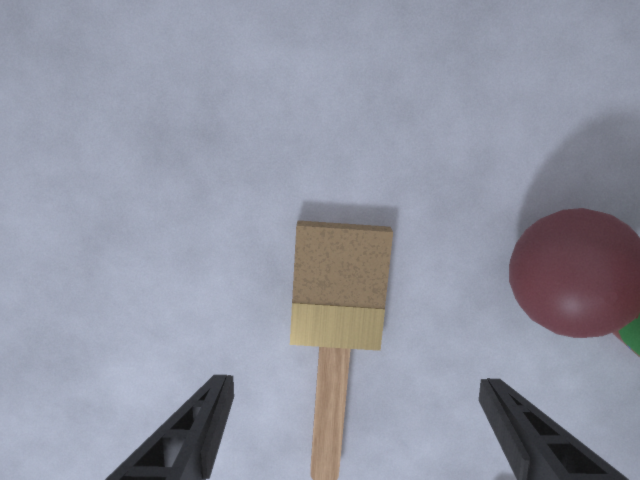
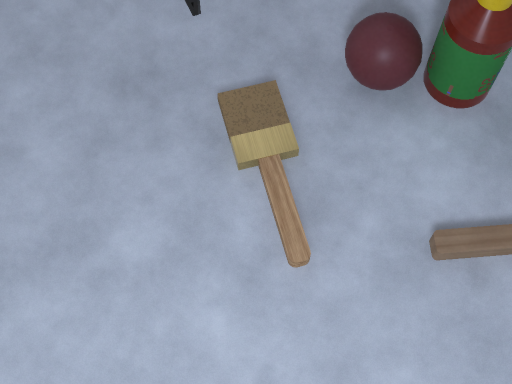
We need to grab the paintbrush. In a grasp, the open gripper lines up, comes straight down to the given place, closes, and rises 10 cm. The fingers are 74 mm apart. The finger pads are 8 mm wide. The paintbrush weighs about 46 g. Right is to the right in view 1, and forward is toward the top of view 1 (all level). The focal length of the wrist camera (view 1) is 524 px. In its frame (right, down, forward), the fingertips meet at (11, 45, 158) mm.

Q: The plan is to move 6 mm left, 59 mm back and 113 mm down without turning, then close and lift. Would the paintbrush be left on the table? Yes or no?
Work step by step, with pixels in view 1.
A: Open fingertips: (264, 368) and (401, 370)
Their height above the table: 34 mm
Way in: clear.
Between the pads: nothing. They close 21 mm short of it.
Answer: Yes
